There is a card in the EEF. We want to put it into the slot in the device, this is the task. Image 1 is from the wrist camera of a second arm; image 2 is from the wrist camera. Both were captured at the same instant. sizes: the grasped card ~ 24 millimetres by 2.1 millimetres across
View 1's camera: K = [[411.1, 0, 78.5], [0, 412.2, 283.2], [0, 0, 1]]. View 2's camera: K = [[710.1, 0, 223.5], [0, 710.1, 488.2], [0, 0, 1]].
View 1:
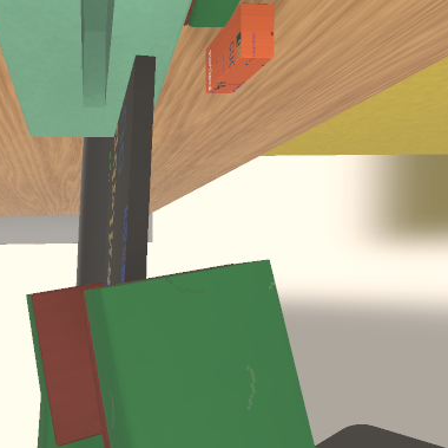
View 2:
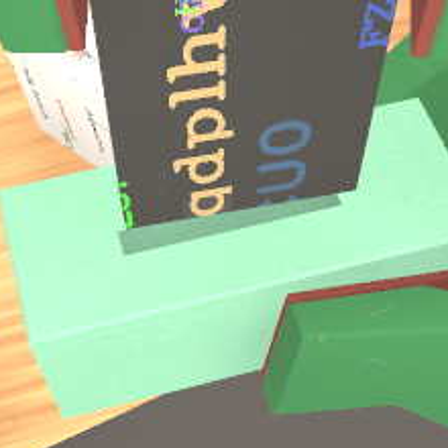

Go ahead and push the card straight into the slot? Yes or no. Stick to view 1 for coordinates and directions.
No. Tilt the card's tail end 2° right, pivoting on its leading end. Roll it 3° counterclockwise, as seen from its tail end. Move the card 4 mm left. Then guide it straight in.
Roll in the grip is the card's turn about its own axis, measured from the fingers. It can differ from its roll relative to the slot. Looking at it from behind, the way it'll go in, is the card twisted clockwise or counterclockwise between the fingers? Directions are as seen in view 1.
counterclockwise
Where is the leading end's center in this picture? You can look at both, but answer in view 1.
(128, 111)
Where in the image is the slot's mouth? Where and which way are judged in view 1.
(95, 62)
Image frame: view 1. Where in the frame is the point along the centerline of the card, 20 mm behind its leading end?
(120, 263)
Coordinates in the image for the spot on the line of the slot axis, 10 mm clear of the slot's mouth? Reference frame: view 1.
(94, 137)
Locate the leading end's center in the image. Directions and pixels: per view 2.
(240, 203)
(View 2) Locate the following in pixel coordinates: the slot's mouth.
(230, 218)
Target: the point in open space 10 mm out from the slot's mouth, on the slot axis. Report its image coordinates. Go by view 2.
(230, 145)
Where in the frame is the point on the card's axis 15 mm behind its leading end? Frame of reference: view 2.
(245, 61)
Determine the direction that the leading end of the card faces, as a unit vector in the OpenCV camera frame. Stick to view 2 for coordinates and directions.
[-0.01, 0.42, 0.91]
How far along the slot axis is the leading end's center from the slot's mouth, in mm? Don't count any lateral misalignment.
7 mm
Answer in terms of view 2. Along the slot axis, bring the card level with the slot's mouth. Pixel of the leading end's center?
(239, 248)
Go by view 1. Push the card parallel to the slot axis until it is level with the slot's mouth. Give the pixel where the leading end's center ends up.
(128, 62)
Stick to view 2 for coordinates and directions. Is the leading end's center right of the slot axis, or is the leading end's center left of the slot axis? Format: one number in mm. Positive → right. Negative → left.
1
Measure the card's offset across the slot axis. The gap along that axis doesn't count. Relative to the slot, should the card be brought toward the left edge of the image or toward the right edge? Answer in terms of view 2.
It should be brought toward the left edge.
